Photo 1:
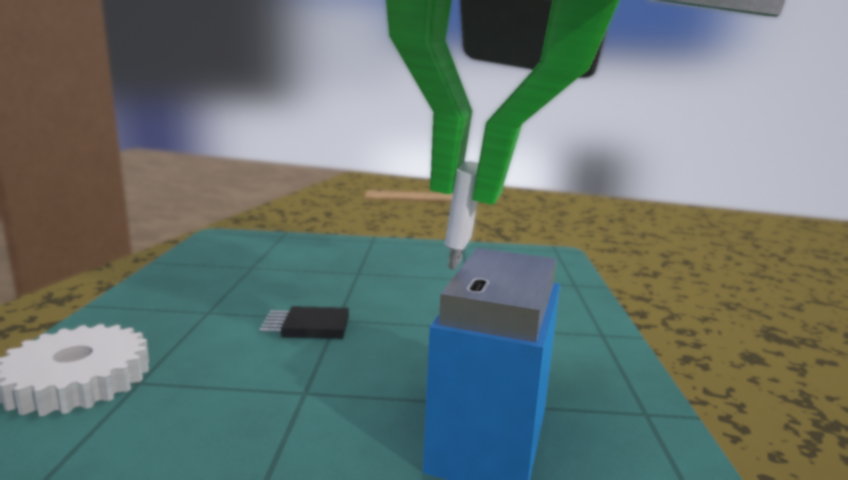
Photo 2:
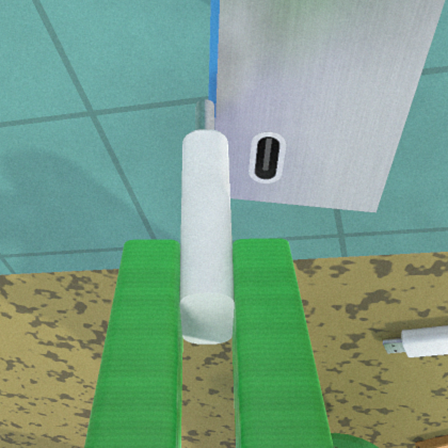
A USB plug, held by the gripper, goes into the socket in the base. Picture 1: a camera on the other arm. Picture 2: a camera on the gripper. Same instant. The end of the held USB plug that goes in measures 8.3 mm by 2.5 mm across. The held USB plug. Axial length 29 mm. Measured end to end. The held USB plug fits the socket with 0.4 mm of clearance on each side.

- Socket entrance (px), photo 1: (478, 285)
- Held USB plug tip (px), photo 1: (454, 263)
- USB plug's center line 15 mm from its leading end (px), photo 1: (462, 215)
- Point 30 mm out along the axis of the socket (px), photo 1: (486, 175)
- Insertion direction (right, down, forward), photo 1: [-0.04, 0.95, 0.30]
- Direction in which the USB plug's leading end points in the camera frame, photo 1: [-0.13, 0.90, 0.41]
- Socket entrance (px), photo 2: (267, 158)
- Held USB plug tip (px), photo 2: (205, 119)
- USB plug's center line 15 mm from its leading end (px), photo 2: (206, 211)
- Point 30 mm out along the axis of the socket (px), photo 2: (255, 347)
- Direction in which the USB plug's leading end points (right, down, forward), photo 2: [0.00, -0.77, 0.64]
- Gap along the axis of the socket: 2 mm
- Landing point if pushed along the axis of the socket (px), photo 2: (206, 109)
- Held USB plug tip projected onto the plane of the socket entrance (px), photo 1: (454, 270)
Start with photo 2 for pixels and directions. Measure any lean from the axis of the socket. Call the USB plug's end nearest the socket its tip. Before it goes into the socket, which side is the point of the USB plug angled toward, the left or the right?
It's angled toward the left.
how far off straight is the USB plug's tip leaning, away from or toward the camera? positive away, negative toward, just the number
-5°
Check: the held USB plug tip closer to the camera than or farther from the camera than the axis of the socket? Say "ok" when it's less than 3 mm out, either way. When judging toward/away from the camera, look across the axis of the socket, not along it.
Closer
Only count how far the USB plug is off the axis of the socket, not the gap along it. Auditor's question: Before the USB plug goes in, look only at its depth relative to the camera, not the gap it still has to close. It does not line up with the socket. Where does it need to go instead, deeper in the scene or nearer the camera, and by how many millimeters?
Deeper in the scene, 8 mm
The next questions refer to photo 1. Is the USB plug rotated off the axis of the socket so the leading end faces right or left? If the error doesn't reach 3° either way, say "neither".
Left
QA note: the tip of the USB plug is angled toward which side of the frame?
Left
